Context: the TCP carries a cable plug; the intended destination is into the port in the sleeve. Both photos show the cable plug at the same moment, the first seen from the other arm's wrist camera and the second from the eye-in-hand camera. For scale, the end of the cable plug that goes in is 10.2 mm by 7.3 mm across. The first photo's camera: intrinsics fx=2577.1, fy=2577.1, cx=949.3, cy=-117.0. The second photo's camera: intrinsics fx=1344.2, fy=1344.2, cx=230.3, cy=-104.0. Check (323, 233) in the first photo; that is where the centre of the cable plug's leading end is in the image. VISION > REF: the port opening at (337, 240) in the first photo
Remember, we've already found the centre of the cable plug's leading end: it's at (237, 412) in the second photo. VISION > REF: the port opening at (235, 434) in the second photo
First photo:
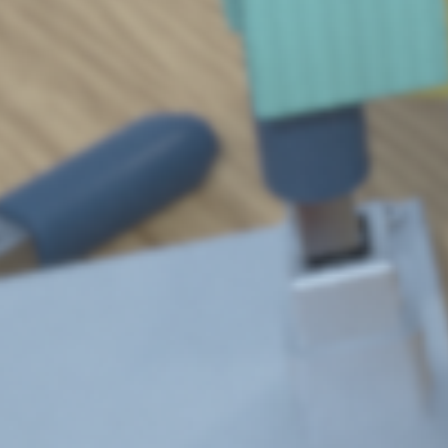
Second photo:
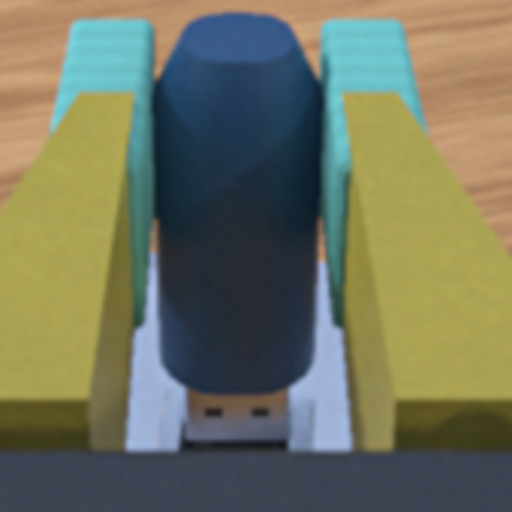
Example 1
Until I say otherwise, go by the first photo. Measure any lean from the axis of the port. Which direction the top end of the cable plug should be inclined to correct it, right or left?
It should be inclined to the left.

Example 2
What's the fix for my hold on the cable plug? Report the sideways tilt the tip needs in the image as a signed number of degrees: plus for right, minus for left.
3°

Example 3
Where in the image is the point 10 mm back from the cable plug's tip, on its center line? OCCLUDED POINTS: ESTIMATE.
(314, 160)

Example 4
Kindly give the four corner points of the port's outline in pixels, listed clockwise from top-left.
(300, 224), (366, 211), (374, 257), (306, 271)

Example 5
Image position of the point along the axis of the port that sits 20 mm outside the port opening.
(311, 97)

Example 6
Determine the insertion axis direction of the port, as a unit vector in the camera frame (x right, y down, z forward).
[0.05, 0.90, 0.43]

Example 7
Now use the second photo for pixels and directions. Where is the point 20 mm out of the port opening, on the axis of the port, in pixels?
(232, 268)

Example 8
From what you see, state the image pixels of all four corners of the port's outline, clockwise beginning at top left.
(185, 401), (292, 408), (287, 469), (175, 461)

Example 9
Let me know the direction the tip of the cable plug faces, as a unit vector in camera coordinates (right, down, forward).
[0.00, 0.90, 0.43]

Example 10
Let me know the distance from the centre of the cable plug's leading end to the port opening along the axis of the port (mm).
1.4

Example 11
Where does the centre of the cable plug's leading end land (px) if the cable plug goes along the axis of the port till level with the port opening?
(237, 423)

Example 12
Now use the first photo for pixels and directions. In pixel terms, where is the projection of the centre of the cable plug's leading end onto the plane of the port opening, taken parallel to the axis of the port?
(325, 242)
